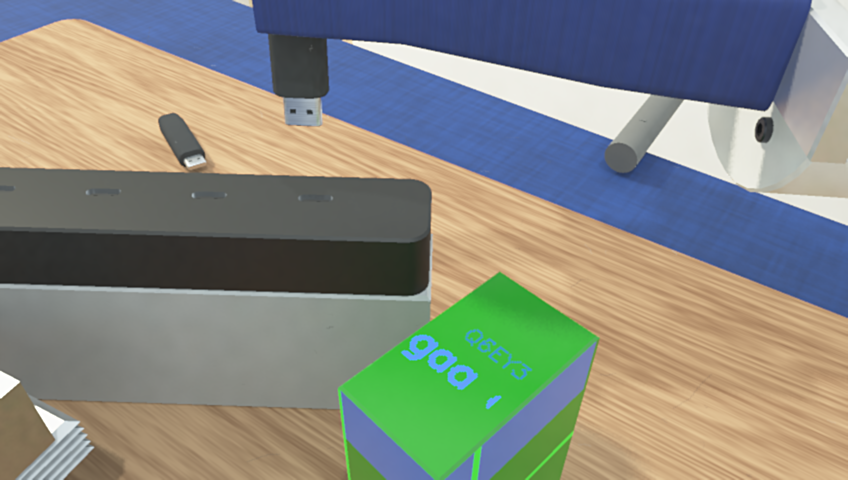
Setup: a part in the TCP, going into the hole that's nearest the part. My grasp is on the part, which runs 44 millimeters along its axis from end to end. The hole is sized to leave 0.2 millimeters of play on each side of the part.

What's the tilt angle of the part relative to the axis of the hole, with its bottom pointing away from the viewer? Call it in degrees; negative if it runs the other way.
-12
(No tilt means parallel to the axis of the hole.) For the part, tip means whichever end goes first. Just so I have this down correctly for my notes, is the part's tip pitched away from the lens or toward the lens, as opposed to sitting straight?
Toward
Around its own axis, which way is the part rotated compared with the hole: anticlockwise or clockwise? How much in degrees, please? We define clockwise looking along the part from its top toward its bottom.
Clockwise, 3 degrees
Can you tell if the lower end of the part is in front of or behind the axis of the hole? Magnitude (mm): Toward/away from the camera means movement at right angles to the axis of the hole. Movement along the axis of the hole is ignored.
In front, 7.2 mm
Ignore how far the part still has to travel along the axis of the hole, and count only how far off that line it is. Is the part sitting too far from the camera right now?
No
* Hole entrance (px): [315, 198]
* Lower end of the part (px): [303, 124]
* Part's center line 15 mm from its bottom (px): [298, 55]
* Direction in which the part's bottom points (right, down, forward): [-0.02, 0.87, 0.49]
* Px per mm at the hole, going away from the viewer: 2.4
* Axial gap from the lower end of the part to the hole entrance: 25.8 mm
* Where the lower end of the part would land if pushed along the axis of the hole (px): [314, 216]
